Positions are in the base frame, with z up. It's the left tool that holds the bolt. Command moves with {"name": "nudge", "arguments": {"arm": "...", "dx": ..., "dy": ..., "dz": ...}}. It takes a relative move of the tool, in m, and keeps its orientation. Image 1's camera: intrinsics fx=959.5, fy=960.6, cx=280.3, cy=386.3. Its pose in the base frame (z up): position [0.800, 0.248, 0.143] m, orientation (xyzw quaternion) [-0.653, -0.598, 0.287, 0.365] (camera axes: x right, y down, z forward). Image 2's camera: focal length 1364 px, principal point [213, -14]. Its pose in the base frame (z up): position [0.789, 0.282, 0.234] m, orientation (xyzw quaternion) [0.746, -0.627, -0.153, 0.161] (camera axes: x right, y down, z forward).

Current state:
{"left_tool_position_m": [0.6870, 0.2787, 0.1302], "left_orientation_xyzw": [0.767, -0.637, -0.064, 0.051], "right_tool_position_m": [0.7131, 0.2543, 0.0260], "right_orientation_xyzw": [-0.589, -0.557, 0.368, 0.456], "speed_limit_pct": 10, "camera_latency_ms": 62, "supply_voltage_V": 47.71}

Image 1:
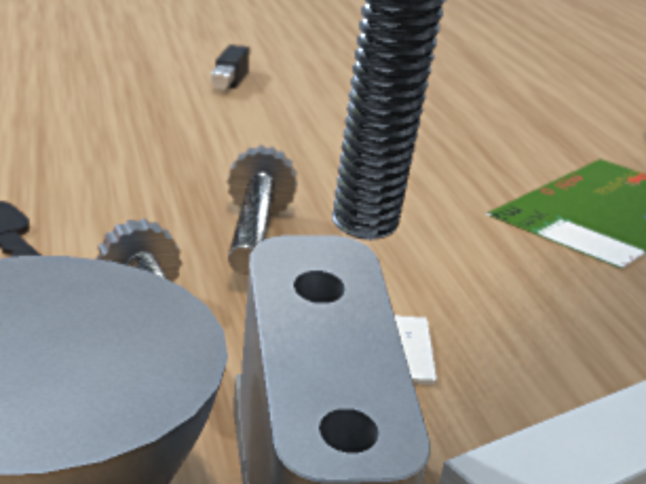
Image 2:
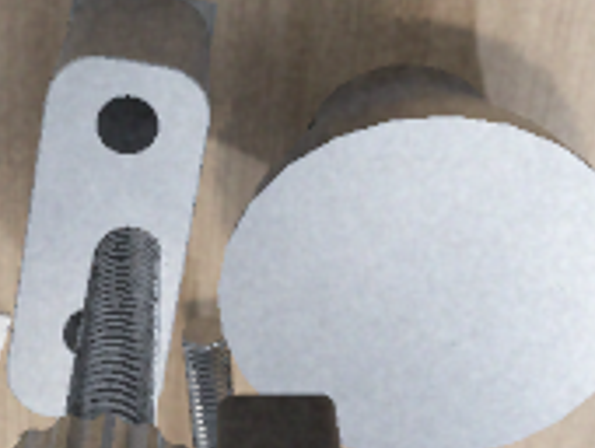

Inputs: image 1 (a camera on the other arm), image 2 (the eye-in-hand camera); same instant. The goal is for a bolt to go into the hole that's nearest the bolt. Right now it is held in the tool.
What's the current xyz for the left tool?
[0.6870, 0.2787, 0.1302]

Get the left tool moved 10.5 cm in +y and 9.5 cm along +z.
{"name": "nudge", "arguments": {"arm": "left", "dx": 0.0000, "dy": 0.1050, "dz": 0.0950}}

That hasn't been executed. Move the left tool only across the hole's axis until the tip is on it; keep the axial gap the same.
{"name": "nudge", "arguments": {"arm": "left", "dx": 0.0025, "dy": 0.0030, "dz": -0.0005}}
